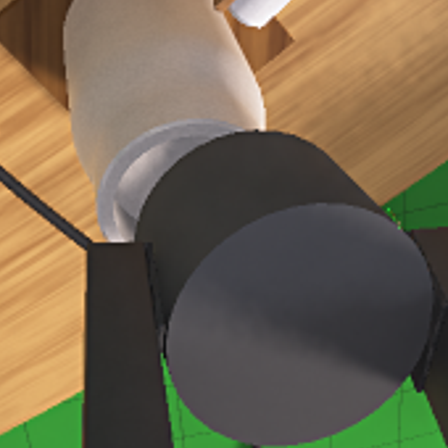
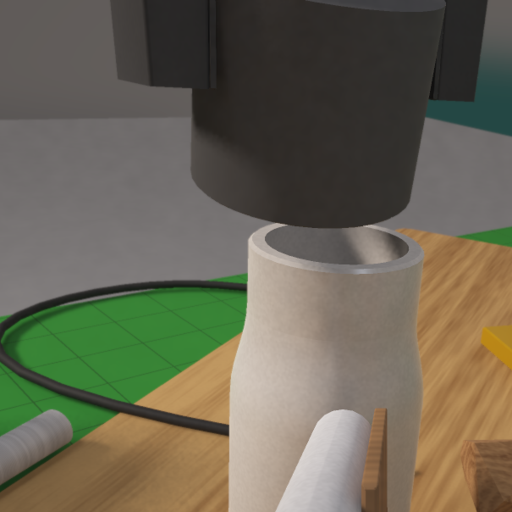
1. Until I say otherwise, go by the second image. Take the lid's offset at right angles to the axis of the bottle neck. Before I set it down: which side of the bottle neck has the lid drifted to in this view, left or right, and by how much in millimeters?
Left, 6.6 millimeters

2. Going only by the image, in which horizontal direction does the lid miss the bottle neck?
Leftward

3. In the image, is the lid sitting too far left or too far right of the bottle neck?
Left

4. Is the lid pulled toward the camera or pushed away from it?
pulled

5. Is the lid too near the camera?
Yes

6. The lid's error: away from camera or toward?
Toward the camera.

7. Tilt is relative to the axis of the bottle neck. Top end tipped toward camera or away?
toward

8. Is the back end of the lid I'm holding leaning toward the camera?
Yes.

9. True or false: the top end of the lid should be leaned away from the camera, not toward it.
True

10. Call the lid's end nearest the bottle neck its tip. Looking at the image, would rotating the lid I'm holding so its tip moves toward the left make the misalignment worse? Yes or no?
Yes

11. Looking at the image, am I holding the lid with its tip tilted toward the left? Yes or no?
Yes
